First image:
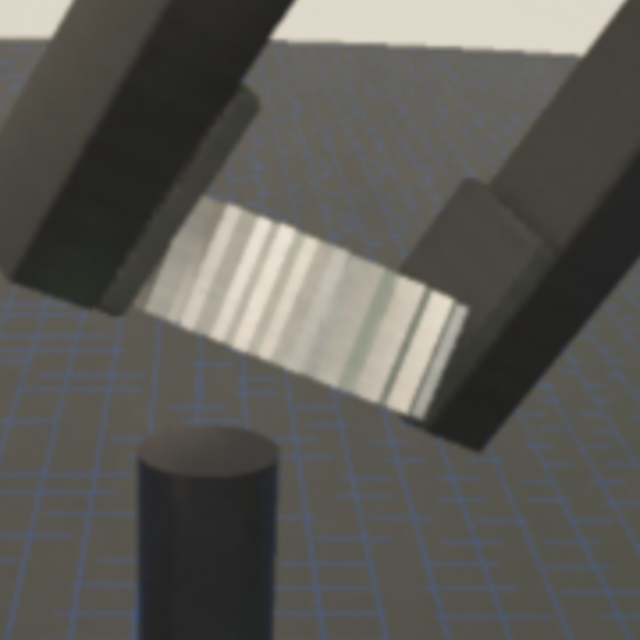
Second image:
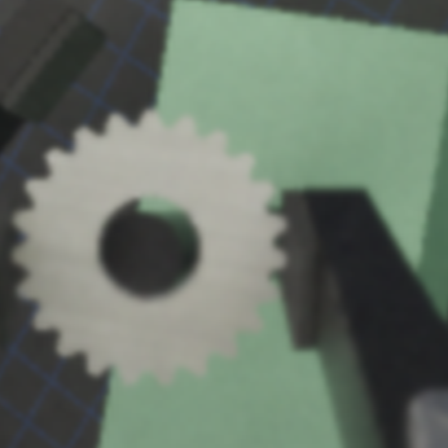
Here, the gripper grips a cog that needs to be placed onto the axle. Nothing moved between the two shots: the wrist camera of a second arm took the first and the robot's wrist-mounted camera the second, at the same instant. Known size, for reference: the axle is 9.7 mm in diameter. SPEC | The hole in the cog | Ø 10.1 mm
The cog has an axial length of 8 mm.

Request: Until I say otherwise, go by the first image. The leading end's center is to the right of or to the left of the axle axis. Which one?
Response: Right

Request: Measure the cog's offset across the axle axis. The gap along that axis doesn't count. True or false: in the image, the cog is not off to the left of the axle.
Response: True

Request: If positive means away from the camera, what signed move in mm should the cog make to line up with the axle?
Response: -3.5 mm

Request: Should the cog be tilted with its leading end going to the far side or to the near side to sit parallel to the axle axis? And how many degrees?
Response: Far side, 15°

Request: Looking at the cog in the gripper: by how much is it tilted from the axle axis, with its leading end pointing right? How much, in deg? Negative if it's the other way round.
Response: -21

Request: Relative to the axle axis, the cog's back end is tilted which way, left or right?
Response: Right

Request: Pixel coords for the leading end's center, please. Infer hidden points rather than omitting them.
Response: (248, 346)

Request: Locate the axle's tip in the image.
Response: (208, 450)

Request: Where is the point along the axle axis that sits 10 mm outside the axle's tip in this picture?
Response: (211, 308)

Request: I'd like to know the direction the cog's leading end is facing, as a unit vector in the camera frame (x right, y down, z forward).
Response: [-0.38, 0.91, 0.17]

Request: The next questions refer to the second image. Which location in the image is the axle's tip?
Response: (140, 257)

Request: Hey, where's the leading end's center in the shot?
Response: (149, 246)

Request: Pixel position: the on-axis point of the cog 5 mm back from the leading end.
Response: (149, 247)

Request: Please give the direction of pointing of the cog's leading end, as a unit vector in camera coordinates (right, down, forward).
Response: [0.00, 0.10, 1.00]

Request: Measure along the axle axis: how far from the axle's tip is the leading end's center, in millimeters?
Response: 6.3 mm

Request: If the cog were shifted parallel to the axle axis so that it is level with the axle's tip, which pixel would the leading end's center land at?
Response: (175, 243)

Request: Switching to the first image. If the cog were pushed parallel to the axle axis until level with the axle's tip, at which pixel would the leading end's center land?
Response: (245, 432)
